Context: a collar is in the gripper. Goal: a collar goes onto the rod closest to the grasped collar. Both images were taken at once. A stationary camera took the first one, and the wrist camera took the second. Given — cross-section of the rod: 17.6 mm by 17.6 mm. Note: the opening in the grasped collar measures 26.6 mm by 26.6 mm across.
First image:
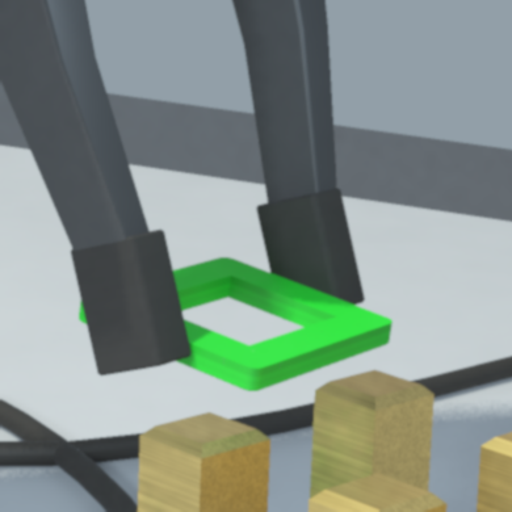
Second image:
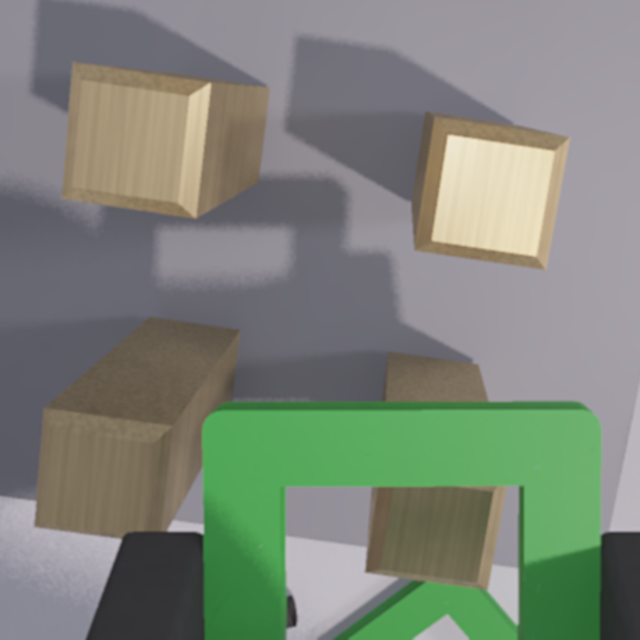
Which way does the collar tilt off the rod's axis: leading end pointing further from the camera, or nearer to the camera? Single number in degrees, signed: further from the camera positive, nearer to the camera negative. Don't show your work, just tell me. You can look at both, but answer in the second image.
7
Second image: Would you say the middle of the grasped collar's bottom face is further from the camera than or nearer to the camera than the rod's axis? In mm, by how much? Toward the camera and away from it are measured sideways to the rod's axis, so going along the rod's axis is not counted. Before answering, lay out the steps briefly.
The second image: leading end at (402, 587), rod at (436, 530)
The first image: leading end at (236, 331), rod at (206, 427)
Let g be the gap along the axis, d the offset away from the second image's camera, and s the offset to the right in the second image
s ≈ -4.5 mm
In the second image it looks 5.9 mm out along the axis: 0.46 g + 0.89 d + 0.03 s = 5.9
In the first image it looks 18.4 mm out along the axis: 0.95 g + 0.19 d - 0.25 s = 18.4
Solving: g = 18.8 mm, d = -2.9 mm
=> nearer, 2.9 mm
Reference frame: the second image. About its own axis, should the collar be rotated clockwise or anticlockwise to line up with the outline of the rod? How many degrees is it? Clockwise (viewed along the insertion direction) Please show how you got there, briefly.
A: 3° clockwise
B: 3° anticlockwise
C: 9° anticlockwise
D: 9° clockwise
Across its leading end, its midline runs from (213, 588) to (590, 586)
Matched to the rod, that would run from (215, 560) to (588, 614)
So it's rolled about 9° anticlockwise
=> D
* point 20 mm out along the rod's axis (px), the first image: (210, 327)
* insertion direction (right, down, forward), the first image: [-0.07, 0.98, 0.19]
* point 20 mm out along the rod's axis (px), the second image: (442, 615)
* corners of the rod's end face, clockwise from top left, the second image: (394, 477), (493, 491), (477, 582), (380, 569)
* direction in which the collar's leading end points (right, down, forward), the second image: [-0.01, -0.05, 1.00]
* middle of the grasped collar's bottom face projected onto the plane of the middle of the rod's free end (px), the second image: (402, 512)
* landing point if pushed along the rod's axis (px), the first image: (232, 424)
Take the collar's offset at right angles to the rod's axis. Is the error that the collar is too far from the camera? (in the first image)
Yes
